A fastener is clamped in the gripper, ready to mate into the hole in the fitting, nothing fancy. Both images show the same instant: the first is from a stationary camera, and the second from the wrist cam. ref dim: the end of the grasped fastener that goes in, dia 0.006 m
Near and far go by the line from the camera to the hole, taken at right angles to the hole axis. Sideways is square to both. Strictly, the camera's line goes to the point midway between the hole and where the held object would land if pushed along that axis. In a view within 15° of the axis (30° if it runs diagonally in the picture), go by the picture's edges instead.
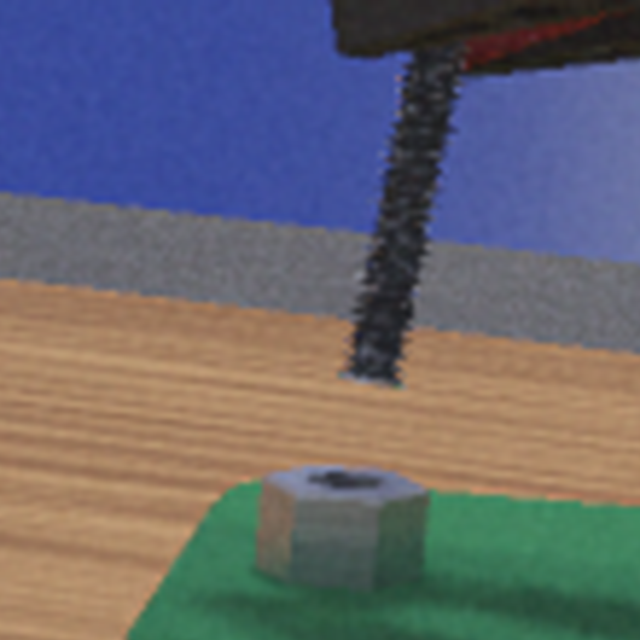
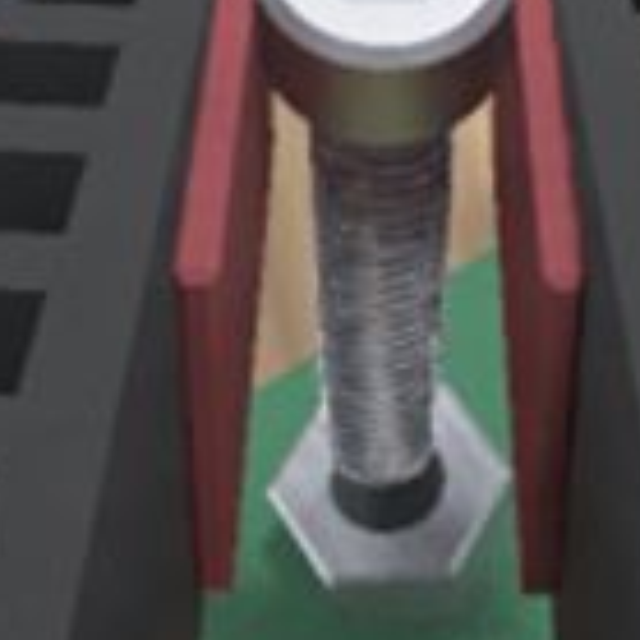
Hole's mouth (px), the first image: (346, 480)
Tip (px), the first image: (370, 383)
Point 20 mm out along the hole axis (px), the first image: (368, 236)
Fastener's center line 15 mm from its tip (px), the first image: (407, 198)
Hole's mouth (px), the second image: (387, 480)
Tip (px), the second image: (379, 437)
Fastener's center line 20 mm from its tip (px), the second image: (381, 258)
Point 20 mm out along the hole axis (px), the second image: (315, 324)
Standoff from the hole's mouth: 8.0 mm
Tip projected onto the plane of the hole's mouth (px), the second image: (404, 492)
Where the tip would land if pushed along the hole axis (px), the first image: (361, 480)
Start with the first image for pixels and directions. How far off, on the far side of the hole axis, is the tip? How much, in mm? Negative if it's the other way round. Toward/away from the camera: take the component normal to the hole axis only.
0.3
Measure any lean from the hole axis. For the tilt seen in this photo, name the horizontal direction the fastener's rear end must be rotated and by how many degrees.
Left, 6.2°
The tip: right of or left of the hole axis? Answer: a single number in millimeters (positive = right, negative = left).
1.2
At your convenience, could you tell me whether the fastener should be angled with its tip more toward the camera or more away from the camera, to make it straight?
Away
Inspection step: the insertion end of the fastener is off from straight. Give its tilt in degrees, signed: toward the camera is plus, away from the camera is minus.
8.2°
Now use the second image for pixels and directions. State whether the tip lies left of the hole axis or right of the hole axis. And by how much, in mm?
0.6 mm right
